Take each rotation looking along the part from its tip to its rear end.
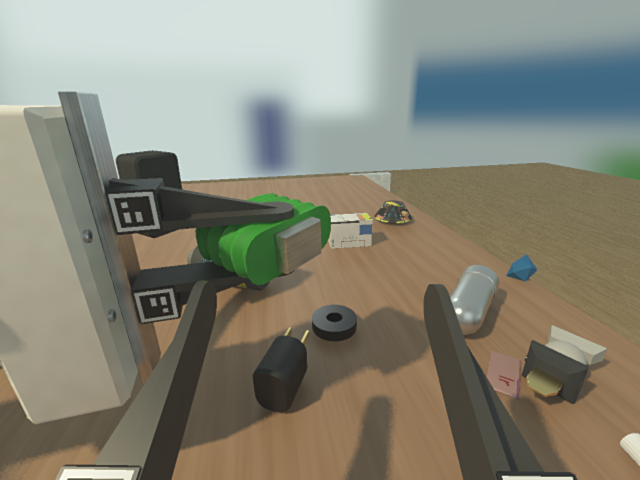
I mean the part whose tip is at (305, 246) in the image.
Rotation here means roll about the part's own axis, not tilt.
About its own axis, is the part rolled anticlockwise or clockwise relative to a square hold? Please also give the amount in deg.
Anticlockwise, 3 degrees
